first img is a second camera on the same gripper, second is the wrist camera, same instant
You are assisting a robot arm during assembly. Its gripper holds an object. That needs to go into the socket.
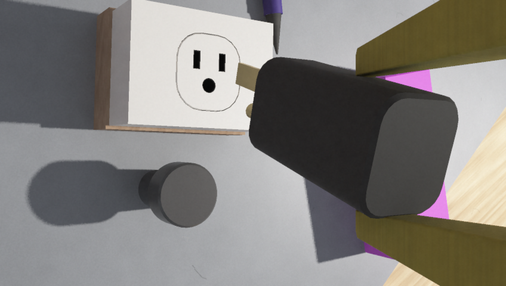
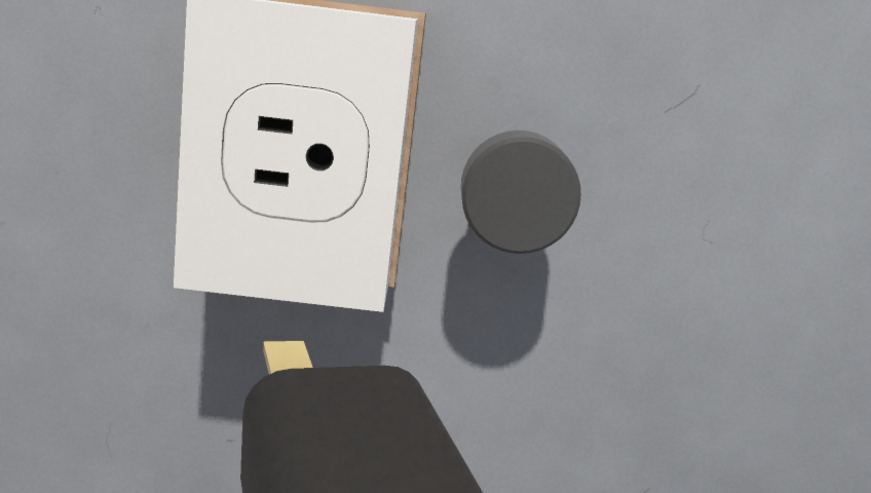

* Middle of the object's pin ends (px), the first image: [254, 91]
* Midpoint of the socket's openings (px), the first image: [209, 72]
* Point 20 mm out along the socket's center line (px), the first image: [231, 67]
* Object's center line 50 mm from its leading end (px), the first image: [362, 137]
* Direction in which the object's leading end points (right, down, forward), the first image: [-0.48, -0.29, 0.83]
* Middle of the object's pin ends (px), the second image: [312, 379]
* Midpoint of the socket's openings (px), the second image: [295, 154]
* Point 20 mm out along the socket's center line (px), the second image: [280, 168]
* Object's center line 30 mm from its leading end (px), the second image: [347, 479]
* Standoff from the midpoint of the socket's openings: 76 mm
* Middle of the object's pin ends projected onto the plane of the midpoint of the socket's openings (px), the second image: [355, 256]
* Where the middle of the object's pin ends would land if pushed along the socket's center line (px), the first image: [159, 106]

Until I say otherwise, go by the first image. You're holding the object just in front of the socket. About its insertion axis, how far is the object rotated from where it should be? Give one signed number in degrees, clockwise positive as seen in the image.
-1.7°

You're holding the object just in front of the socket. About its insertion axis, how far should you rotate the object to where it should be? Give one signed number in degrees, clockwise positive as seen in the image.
+1.7°

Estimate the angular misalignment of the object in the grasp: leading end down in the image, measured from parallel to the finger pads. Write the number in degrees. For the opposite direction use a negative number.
-16.6

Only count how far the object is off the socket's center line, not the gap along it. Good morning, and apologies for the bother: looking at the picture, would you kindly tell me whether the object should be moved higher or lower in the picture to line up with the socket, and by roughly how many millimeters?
Higher, by 10 mm

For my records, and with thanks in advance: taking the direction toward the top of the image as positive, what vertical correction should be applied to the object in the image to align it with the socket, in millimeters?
+10 mm

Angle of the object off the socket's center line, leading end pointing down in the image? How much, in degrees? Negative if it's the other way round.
-15.5

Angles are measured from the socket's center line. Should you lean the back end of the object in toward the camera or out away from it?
away

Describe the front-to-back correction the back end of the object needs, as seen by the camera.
Leaning away from the camera

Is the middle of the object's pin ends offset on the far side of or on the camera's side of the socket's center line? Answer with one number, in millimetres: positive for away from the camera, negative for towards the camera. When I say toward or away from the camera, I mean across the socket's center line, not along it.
-27

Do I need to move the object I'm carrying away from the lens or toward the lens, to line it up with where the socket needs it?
I need to move it away from the lens.
